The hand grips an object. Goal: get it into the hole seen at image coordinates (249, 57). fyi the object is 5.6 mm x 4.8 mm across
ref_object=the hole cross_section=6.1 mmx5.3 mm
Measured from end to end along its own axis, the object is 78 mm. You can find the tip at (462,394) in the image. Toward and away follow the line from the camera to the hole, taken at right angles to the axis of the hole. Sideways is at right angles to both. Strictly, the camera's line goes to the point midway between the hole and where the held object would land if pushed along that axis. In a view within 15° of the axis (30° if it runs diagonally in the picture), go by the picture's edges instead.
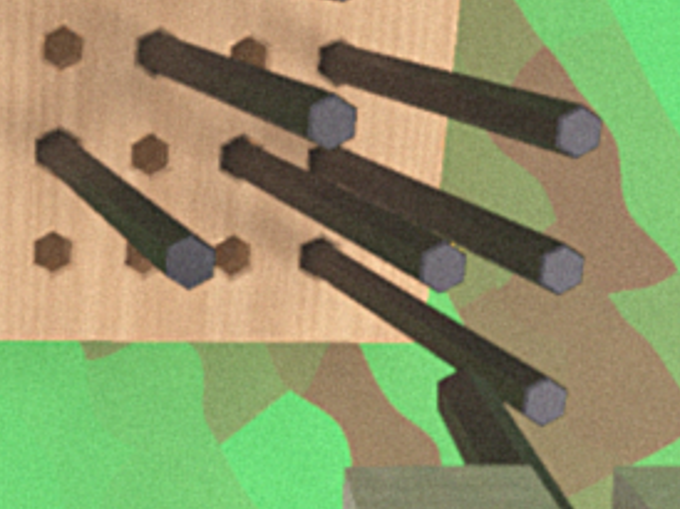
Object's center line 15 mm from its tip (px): (485,434)
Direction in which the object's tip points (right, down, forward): [0.03, -0.18, 0.98]
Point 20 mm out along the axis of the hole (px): (294,72)
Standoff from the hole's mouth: 80 mm
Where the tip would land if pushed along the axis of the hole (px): (229,231)
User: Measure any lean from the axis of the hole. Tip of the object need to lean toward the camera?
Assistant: Yes
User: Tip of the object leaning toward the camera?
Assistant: No
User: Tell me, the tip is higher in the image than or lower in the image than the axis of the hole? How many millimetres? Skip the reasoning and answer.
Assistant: 23 mm lower
